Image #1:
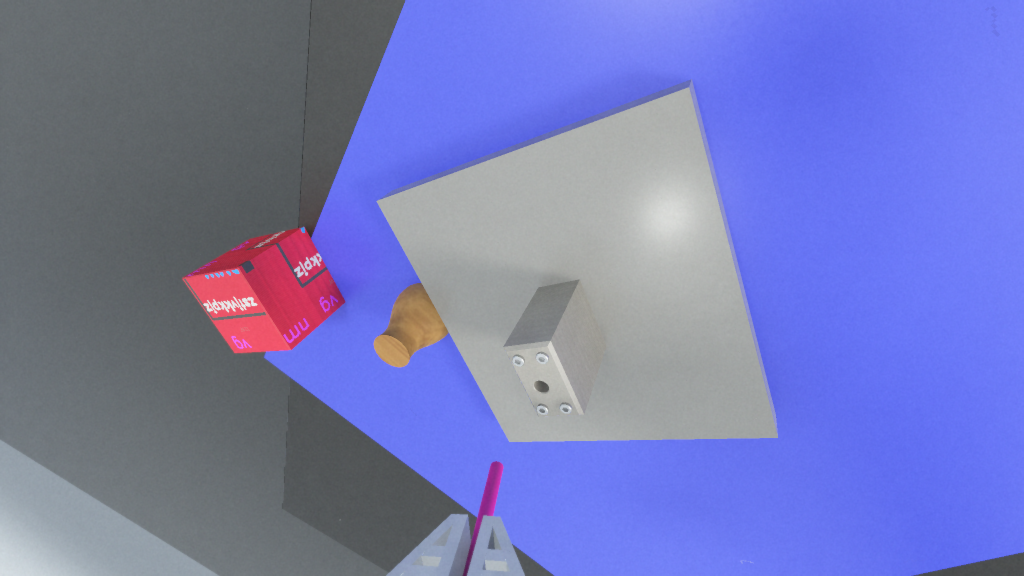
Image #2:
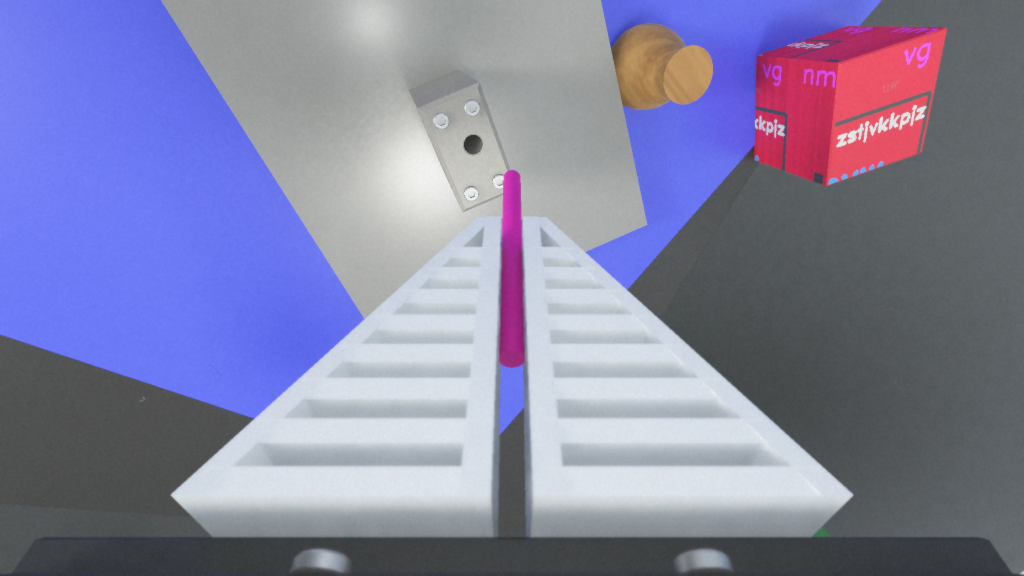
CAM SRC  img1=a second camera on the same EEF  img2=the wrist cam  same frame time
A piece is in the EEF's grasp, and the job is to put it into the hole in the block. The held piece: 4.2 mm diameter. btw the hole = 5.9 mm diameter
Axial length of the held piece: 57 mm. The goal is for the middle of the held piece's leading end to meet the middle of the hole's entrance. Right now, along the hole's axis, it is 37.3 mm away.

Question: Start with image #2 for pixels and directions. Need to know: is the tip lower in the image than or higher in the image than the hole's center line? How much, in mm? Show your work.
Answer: Tip at (511, 177), hole at (473, 144)
Gap along the axis ≈ 37.3 mm
Pushed straight in, it lands at (482, 144)
Its miss has a component of 0.2 px up in the image
Scale that way ≈ 3.34 px/mm
Offset = 0.2 / 3.34 = 0.1 mm
=> 0.1 mm higher
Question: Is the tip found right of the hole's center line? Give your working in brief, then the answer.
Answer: Tip at (511, 177), hole at (473, 144)
Gap along the axis ≈ 37.3 mm
Pushed straight in, it lands at (482, 144)
Its miss has a component of 8.8 px right
Scale that way ≈ 3.23 px/mm
Offset = 8.8 / 3.23 = 2.7 mm
=> Yes
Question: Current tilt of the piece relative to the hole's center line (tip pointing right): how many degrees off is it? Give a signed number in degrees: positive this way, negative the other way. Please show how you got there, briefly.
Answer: Tip at (511, 177)
50 mm back along its center line: (511, 328)
If it were straight, that would be at (591, 267)
The difference has a component of 71.7 px left
At about 6.05 px/mm, that's 71.7 / 6.05 = 11.9 mm
Its tail end leans asin(11.9 / 50) = 14° that way, so its tip points right
=> 14
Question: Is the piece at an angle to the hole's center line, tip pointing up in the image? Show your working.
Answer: Tip at (511, 177)
50 mm back along its center line: (511, 328)
If it were straight, that would be at (591, 267)
The difference has a component of 59.9 px down in the image
At about 5.46 px/mm, that's 59.9 / 5.46 = 11.0 mm
Its tail end leans asin(11.0 / 50) = 13° that way, so its tip points up in the image
=> Yes
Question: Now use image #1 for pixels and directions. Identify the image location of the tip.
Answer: (496, 466)
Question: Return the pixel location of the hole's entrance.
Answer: (541, 387)
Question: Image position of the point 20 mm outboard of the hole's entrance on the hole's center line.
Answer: (523, 427)
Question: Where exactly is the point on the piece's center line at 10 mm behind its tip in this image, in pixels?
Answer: (491, 489)
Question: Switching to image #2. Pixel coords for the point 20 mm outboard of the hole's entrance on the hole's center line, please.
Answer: (486, 161)
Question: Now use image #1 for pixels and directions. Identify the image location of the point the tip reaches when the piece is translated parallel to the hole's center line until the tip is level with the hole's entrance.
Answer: (534, 386)
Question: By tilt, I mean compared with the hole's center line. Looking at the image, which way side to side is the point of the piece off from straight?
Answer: Left
